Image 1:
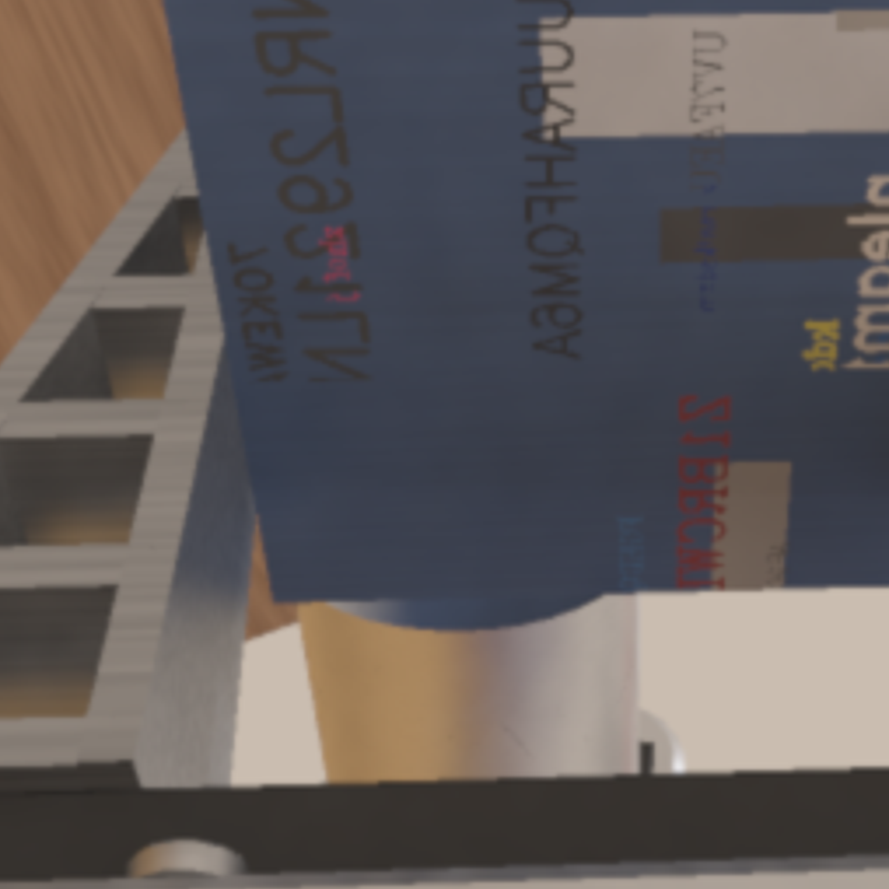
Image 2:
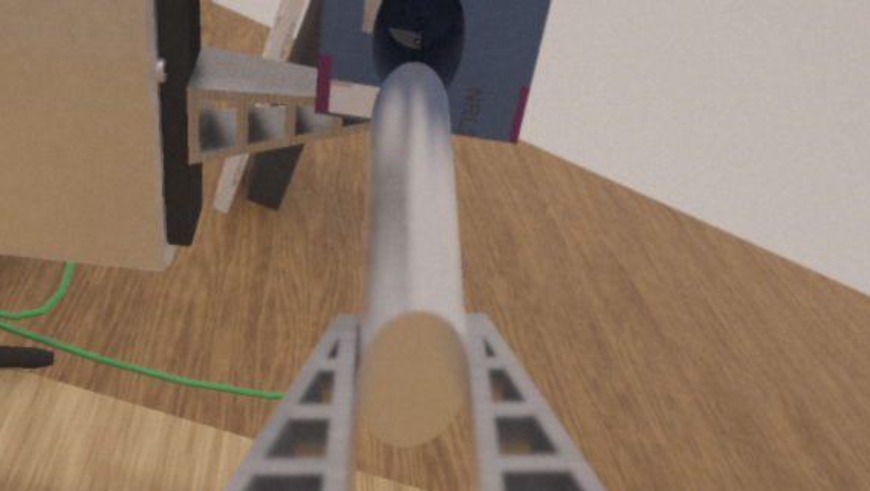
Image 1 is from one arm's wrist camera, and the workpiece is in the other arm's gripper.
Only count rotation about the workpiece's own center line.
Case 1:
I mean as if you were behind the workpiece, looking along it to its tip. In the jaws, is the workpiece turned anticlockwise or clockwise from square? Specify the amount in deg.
clockwise, 7°

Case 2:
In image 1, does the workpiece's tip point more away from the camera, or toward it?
toward

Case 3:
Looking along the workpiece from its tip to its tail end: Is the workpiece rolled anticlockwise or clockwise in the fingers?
anticlockwise

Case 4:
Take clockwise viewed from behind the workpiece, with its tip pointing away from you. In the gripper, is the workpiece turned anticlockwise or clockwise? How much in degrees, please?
clockwise, 7°

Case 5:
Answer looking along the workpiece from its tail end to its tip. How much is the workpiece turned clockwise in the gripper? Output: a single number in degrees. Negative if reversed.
7
